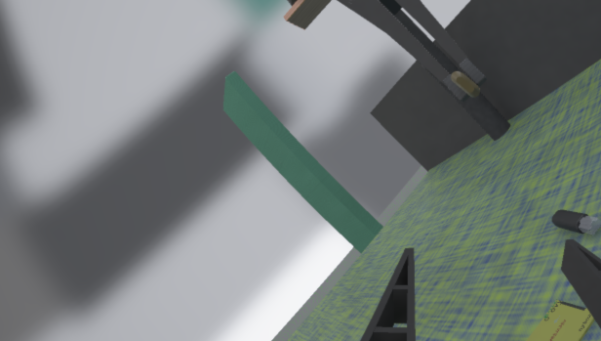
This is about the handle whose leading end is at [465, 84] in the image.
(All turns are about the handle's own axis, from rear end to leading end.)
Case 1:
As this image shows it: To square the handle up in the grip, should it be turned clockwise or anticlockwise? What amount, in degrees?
7° clockwise

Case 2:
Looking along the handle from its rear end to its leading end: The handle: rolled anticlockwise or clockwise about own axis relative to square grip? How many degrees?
7° clockwise
